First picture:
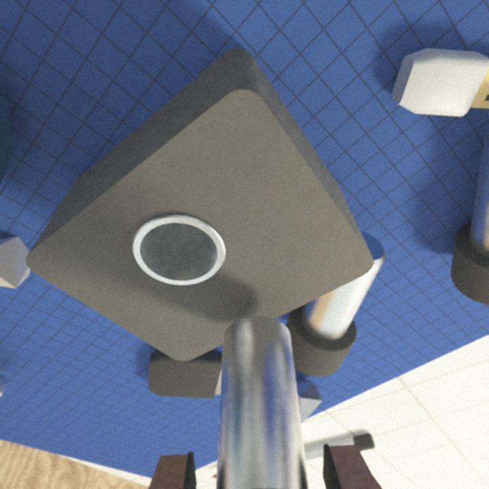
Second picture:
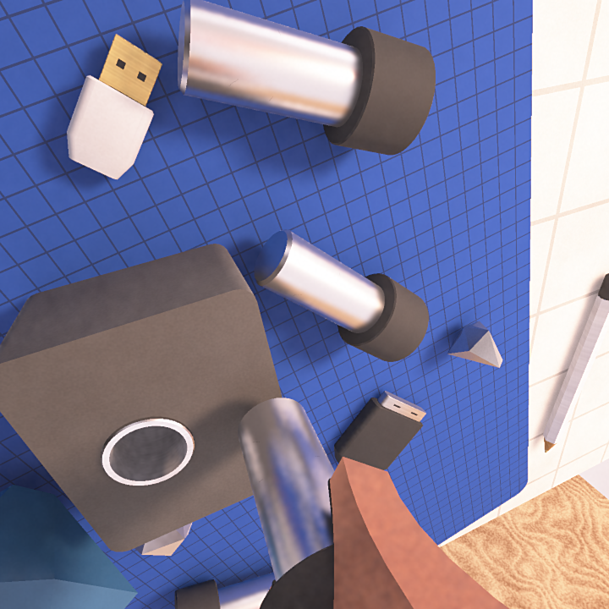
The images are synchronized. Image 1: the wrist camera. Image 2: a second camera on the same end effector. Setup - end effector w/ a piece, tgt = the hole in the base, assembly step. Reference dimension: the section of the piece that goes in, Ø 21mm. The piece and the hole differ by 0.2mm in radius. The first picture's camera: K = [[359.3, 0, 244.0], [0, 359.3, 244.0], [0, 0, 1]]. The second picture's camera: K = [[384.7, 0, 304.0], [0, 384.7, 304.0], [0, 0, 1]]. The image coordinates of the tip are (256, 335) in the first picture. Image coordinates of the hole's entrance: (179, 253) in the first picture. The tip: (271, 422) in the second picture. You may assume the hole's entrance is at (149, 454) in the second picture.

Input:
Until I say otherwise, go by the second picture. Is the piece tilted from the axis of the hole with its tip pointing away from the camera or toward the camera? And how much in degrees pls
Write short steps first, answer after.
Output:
If it were straight, the piece would be seen about 46° from end-on
It's seen about 47° from end-on
Its rear end leans 47 - 46 = 1° away from the camera, so its tip points toward the camera
Final answer: toward, 1°

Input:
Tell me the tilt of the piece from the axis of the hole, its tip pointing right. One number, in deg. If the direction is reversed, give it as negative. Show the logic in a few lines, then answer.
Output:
Tip at (271, 422)
30 mm back along its center line: (305, 513)
If it were straight, that would be at (307, 510)
The difference has a component of 2.2 px left
At about 4.24 px/mm, that's 2.2 / 4.24 = 0.5 mm
Its rear end leans asin(0.5 / 30) = 1° that way, so its tip points right
Final answer: +1

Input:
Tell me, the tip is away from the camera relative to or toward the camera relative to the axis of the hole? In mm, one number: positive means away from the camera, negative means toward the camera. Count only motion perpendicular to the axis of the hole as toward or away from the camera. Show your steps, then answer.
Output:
The second picture: tip at (271, 422), hole at (149, 454)
The first picture: tip at (256, 335), hole at (179, 253)
Let g be the gap along the axis, d the offset away from the second picture's camera, and s the offset to the right in the second picture
s ≈ 35.7 mm
In the second picture it looks -3.5 mm out along the axis: 0.71 g + 0.69 d - 0.14 s = -3.5
In the first picture it looks 27.7 mm across the axis (right is positive): -0.74 d + 0.67 s = 27.7
Solving: g = 7.1 mm, d = -5.1 mm
Final answer: -5.1

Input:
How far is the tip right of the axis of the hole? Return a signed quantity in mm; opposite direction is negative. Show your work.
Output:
Tip at (271, 422), hole at (149, 454)
Gap along the axis ≈ 6.9 mm
Pushed straight in, it lands at (265, 407)
Its miss has a component of 123.1 px right
Scale that way ≈ 3.45 px/mm
Offset = 123.1 / 3.45 = 35.7 mm
Final answer: +35.7

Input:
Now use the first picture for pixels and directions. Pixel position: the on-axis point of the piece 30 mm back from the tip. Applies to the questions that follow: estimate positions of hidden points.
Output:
(260, 434)

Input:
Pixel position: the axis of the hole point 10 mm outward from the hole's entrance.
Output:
(175, 279)

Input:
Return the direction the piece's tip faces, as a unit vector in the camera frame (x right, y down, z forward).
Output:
[0.00, -0.64, 0.77]

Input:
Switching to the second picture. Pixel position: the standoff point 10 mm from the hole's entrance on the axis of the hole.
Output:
(150, 482)

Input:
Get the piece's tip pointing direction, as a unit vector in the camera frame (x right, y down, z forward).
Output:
[-0.34, -0.46, 0.82]

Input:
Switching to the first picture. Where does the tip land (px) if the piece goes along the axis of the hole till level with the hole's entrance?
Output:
(255, 317)

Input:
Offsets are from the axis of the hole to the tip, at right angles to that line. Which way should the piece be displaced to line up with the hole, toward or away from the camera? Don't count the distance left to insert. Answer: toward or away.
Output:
toward

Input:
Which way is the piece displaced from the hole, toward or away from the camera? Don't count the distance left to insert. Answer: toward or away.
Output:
away
